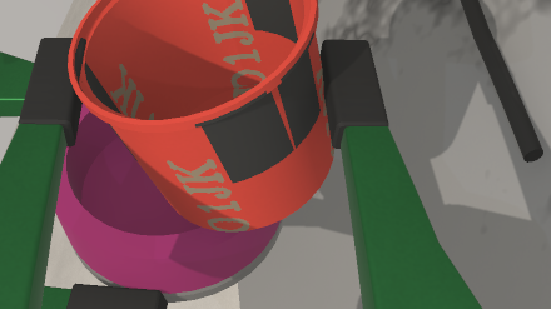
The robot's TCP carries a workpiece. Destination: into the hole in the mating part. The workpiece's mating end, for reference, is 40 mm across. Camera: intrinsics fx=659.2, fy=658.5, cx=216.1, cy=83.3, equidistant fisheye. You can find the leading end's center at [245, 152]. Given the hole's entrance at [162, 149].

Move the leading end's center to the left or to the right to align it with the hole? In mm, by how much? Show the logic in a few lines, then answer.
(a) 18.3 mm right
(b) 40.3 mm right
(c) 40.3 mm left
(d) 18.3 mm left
Leading end at [245, 152], hole at [162, 149]
Gap along the axis ≈ 4.6 mm
Pushed straight in, it lands at [245, 165]
Its miss has a component of 80.1 px to the right
Scale that way ≈ 4.37 px/mm
Offset = 80.1 / 4.37 = 18.3 mm
=> d
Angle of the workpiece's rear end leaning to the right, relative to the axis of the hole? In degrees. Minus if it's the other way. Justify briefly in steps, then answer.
Leading end at [245, 152]
30 mm back along its center line: [204, 59]
If it were straight, that would be at [239, 55]
The difference has a component of 35.5 px to the left
At about 5.34 px/mm, that's 35.5 / 5.34 = 6.6 mm
Its rear end leans asin(6.6 / 30) = 13° that way, so its leading end points to the right
=> -13
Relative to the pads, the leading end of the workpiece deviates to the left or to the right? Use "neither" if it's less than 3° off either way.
Right
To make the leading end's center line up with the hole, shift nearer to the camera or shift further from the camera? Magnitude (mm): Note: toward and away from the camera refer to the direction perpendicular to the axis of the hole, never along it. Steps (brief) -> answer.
Leading end at [245, 152], hole at [162, 149]
Gap along the axis ≈ 4.6 mm
Pushed straight in, it lands at [245, 165]
Its miss has a component of 26.3 px nearer to the camera
Scale that way ≈ 3.47 px/mm
Offset = 26.3 / 3.47 = 7.6 mm
=> Further, 7.6 mm
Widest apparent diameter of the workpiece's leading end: 180 px
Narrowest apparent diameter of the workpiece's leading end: 139 px
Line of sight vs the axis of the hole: 38°
